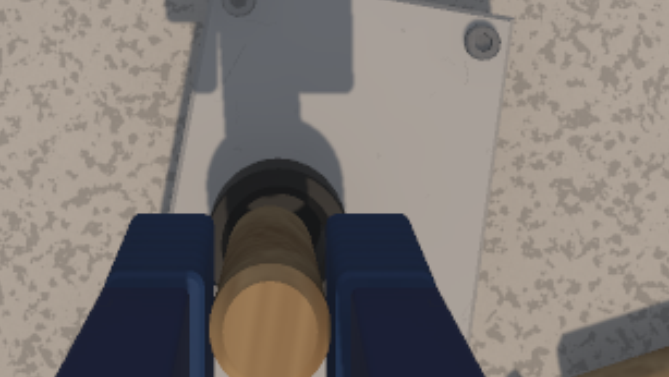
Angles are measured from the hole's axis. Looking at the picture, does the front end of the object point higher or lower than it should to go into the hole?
lower

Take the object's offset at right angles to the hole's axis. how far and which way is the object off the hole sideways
1 mm left
